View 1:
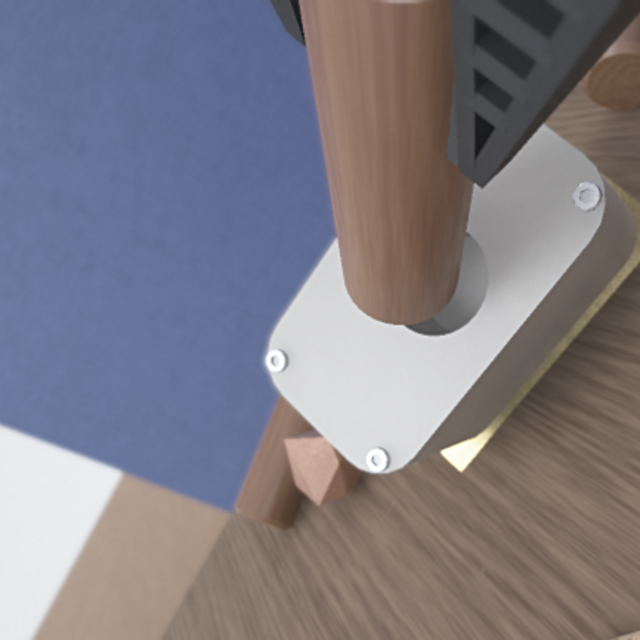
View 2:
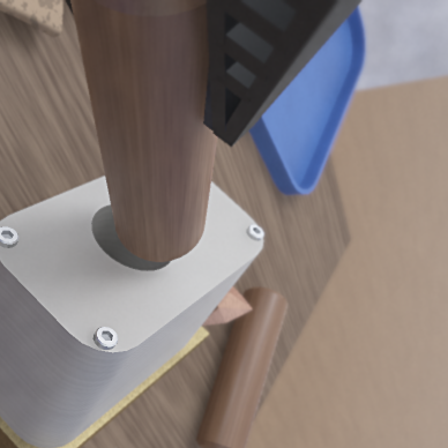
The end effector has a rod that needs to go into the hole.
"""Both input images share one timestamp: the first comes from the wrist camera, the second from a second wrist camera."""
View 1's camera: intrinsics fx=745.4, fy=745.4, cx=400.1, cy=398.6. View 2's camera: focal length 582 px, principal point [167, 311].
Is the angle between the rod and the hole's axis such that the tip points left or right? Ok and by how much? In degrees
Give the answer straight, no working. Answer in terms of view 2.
14° right
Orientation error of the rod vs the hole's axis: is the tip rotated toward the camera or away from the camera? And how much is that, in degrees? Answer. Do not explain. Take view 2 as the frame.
29° away
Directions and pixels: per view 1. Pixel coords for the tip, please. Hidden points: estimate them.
[401, 276]
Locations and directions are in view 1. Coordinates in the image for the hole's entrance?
[434, 279]
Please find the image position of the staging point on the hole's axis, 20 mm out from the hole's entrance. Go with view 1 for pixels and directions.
[394, 271]
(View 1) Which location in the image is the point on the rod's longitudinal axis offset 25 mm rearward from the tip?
[401, 208]
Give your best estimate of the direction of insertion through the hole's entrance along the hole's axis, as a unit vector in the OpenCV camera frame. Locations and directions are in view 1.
[0.40, -0.08, 0.91]
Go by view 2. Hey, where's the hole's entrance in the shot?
[134, 236]
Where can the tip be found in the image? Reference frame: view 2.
[160, 223]
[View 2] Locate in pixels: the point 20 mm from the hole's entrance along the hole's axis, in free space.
[165, 179]
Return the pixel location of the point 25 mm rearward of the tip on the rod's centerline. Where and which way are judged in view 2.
[158, 171]
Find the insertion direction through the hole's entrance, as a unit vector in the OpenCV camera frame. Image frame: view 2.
[-0.40, 0.58, 0.71]
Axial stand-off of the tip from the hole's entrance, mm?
7.0 mm
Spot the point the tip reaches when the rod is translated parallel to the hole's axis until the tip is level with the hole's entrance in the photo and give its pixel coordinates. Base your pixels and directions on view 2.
[149, 241]
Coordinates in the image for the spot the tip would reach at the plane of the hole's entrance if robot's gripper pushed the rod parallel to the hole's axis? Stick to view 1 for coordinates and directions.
[414, 279]
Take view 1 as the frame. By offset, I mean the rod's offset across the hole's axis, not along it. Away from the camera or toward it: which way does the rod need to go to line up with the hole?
toward
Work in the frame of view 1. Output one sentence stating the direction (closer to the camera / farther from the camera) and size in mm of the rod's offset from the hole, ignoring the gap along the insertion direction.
The rod is 4.3 mm farther from the camera.
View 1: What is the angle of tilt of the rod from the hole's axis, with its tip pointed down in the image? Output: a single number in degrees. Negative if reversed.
+26
